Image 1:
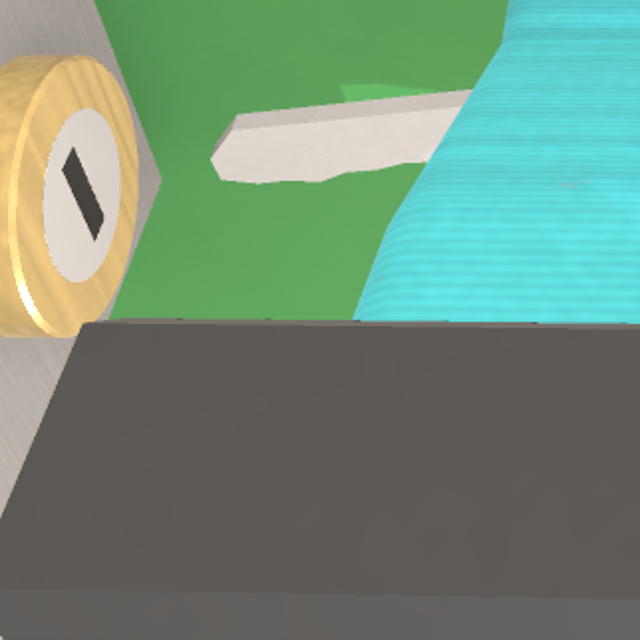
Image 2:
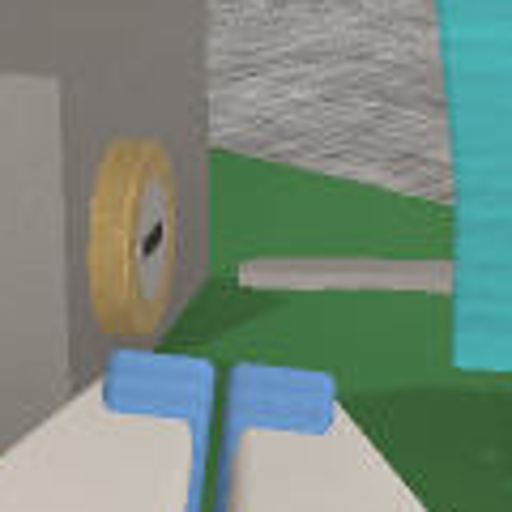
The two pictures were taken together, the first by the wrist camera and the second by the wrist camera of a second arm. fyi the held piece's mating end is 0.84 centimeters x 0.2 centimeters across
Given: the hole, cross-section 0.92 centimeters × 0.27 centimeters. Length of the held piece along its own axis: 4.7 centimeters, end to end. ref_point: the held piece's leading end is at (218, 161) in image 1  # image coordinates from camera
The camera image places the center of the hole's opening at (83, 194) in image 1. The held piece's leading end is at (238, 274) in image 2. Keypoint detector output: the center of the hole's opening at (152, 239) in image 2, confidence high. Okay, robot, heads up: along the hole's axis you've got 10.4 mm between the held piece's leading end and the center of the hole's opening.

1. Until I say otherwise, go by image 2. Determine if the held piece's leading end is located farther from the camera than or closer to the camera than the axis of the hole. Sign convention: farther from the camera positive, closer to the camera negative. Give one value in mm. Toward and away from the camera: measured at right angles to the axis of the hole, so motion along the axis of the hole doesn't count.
+1.3
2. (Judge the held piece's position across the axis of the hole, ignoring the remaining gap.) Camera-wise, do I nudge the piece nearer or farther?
nearer
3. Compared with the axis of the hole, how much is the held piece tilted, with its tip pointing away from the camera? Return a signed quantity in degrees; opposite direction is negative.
-8
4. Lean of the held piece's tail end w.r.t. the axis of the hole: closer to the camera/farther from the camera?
farther
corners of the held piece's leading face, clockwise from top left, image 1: (216, 142), (226, 163), (221, 179), (210, 159)
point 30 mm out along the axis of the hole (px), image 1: (441, 197)
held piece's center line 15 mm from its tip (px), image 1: (387, 143)
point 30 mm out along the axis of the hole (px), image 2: (401, 254)
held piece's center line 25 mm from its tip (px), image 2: (449, 278)
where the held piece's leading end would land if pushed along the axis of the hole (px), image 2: (153, 269)
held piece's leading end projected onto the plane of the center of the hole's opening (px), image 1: (97, 160)
